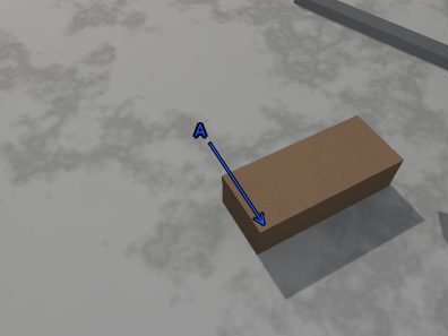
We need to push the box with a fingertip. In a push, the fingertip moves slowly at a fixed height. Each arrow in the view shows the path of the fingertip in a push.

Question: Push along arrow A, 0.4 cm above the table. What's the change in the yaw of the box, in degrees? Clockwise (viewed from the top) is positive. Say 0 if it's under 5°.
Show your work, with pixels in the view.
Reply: The push goes from [209, 143] to [263, 223].
In the view, it goes mostly down.
The center of mass is at [309, 181]. Projected to the push's height, it's at [307, 189].
The push's line passes left of the center of mass.
Pushing down, left of the center of mass, turns it counterclockwise.
Answer: -35
